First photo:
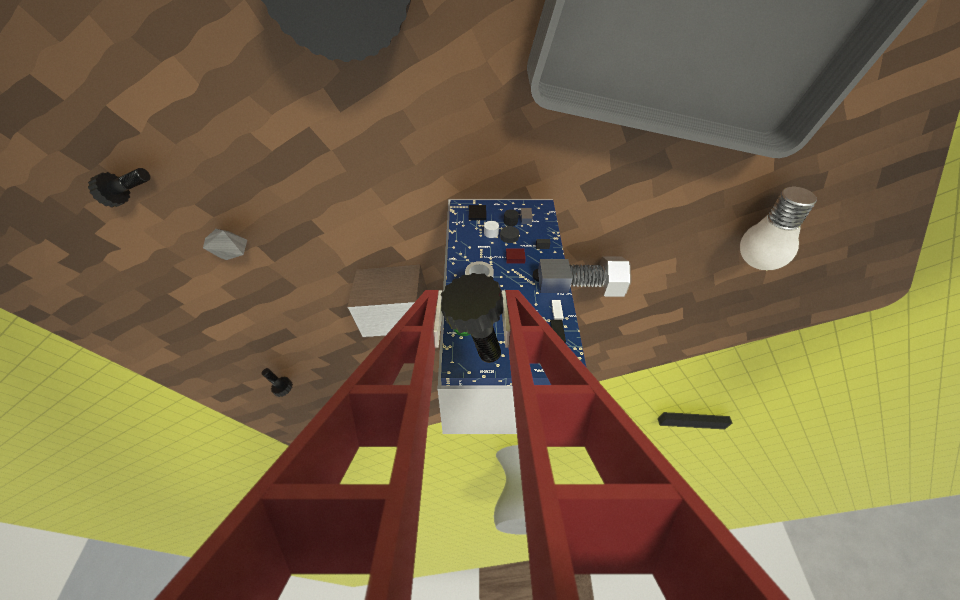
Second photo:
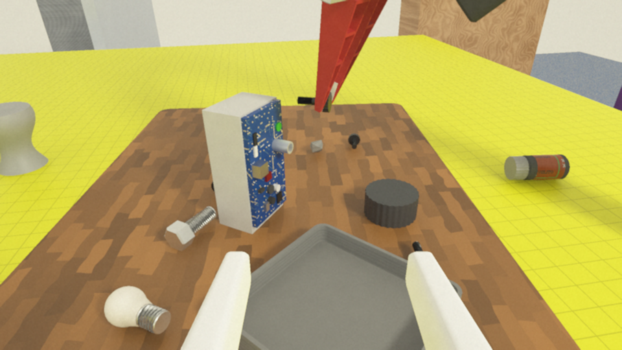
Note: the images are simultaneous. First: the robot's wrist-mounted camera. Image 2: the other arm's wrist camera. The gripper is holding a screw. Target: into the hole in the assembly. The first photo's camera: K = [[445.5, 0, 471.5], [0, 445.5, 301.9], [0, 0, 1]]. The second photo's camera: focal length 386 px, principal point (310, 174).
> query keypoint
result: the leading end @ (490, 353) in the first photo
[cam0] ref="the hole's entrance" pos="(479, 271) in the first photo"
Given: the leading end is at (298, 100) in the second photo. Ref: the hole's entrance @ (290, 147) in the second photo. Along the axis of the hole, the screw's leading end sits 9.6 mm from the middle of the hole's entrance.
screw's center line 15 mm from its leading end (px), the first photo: (477, 318)
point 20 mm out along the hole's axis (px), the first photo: (480, 224)
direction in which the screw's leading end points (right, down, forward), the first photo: [0.23, 0.64, 0.73]
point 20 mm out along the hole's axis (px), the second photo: (313, 152)
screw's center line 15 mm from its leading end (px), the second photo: (318, 101)
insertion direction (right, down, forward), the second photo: [-0.89, -0.21, 0.41]
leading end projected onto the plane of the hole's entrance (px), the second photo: (286, 98)
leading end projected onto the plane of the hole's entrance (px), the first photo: (489, 373)
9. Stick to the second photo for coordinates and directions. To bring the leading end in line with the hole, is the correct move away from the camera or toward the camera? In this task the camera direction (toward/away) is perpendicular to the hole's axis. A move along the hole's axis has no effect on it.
away
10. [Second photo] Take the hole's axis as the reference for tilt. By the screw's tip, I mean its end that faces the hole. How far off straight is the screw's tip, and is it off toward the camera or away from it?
12°, toward the camera
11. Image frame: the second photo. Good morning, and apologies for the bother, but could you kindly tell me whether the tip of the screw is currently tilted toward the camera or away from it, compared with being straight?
Toward
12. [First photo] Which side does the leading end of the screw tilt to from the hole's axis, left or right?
right
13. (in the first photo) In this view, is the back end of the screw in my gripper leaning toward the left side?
Yes
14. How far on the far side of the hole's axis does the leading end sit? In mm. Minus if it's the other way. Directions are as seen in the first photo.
-40.3
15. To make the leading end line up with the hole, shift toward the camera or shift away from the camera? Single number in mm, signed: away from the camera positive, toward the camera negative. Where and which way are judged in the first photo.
40.3
